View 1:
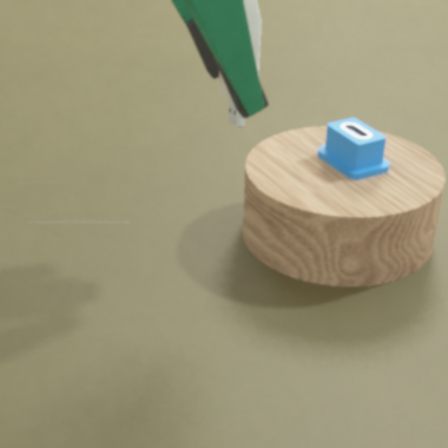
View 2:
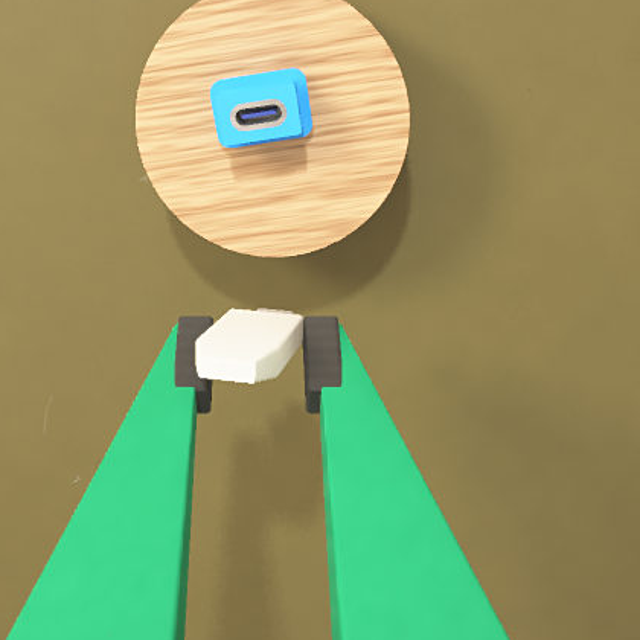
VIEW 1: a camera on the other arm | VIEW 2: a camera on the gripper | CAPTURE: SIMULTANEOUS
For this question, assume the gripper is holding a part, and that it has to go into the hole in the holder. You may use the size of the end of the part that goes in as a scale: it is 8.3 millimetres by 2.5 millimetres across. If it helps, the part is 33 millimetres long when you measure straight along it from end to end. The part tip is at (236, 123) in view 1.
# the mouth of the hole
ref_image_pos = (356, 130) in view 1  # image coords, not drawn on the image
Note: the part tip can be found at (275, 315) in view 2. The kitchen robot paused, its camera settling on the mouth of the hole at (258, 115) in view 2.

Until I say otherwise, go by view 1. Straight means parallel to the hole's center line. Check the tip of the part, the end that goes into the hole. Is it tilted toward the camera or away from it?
Toward the camera
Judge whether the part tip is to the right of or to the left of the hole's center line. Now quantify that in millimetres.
32.6 mm left
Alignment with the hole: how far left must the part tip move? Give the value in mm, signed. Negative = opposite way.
-32.6
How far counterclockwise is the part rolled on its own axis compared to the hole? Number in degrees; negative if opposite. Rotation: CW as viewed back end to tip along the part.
-9.6
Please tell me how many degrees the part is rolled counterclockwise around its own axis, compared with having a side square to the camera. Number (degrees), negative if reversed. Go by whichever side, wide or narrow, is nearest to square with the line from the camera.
21.2
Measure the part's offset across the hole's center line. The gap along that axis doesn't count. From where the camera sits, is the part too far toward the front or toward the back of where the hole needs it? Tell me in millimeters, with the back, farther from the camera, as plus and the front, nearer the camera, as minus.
-20.0 mm
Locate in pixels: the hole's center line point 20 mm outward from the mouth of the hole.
(364, 62)
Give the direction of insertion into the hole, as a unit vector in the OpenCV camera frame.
[0.00, 0.82, 0.57]
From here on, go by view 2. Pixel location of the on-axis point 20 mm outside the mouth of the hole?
(250, 132)
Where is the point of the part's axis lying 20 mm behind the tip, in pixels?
(247, 346)
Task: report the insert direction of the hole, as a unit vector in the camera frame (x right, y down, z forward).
[0.05, -0.34, 0.94]
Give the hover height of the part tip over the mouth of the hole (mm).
9.1
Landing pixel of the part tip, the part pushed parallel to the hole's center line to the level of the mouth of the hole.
(277, 299)
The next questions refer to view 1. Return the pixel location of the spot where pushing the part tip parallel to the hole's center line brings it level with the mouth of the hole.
(235, 155)
